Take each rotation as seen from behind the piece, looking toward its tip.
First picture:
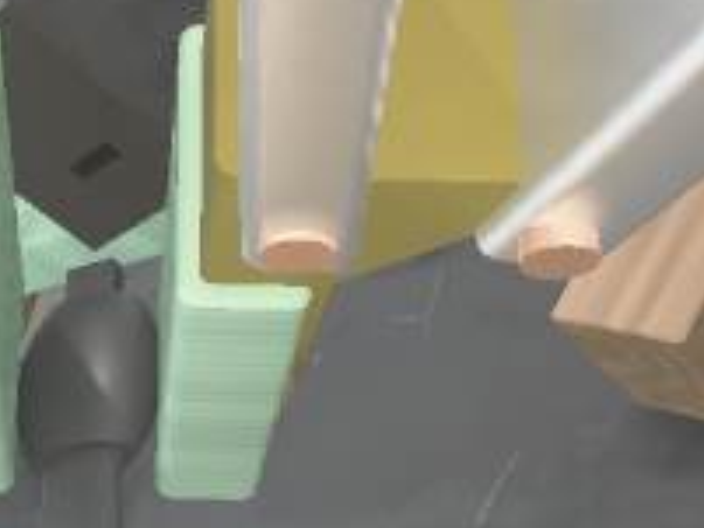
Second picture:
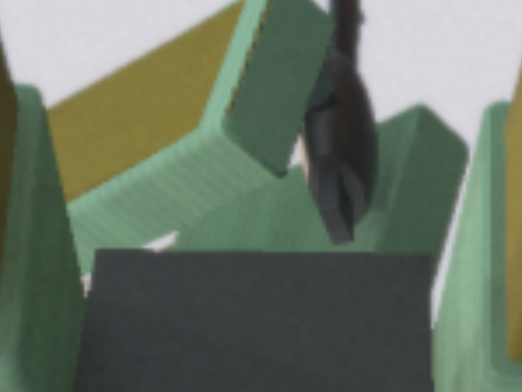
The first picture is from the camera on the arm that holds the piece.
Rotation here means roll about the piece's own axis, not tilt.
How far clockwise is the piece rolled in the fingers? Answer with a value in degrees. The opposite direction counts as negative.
-25
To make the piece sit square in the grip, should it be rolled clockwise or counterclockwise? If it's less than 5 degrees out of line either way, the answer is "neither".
Clockwise
